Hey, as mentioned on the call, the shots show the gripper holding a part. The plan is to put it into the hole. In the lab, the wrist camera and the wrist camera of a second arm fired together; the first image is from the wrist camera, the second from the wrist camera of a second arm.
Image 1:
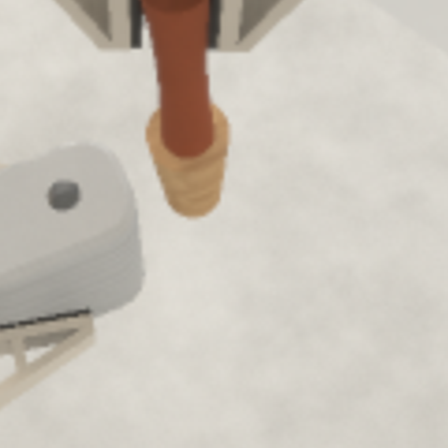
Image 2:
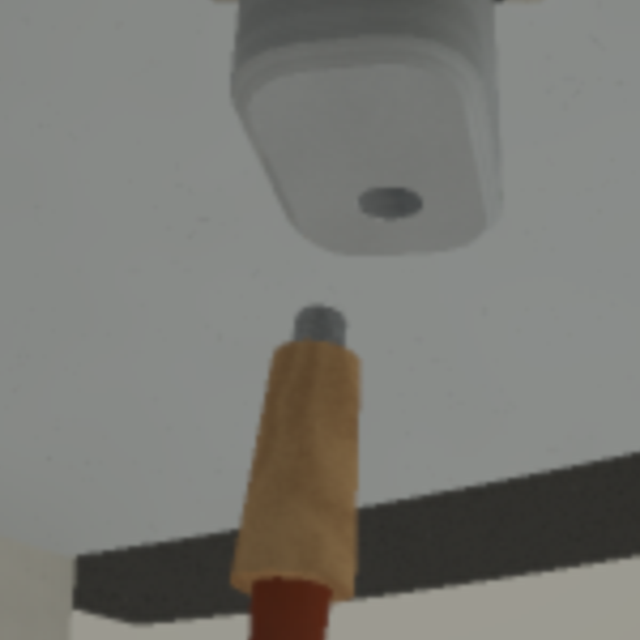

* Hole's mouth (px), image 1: [63, 195]
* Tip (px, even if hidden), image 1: [194, 202]
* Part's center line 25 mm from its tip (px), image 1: [189, 147]
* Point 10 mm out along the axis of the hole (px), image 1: [57, 171]
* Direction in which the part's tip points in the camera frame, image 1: [0.04, 0.25, 0.97]
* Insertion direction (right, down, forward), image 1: [0.01, 0.32, 0.95]
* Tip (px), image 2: [321, 316]
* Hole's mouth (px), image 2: [389, 204]
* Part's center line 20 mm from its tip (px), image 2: [302, 489]
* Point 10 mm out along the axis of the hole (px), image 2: [388, 300]
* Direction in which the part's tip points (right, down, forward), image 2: [0.08, -0.87, 0.49]
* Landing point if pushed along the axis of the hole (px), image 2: [322, 304]
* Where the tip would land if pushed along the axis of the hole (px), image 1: [194, 205]
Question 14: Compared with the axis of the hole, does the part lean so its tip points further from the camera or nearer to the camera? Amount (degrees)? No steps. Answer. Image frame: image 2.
2.6 degrees further
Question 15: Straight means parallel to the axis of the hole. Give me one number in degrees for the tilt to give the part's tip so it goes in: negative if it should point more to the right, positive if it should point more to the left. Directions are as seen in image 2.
+3.5°
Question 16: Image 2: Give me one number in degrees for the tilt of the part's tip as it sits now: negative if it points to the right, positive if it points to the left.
-3.5°
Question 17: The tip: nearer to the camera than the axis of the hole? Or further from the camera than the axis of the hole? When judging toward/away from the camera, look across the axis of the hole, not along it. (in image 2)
Further
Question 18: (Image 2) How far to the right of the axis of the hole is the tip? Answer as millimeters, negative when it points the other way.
-6.5
